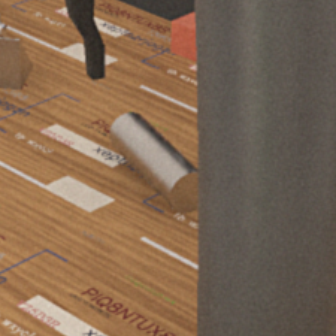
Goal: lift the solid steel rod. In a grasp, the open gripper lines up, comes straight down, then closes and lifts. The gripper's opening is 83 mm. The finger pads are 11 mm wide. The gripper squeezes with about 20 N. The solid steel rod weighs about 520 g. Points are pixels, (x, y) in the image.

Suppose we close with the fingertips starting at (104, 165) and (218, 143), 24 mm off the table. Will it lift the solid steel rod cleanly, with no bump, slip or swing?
No
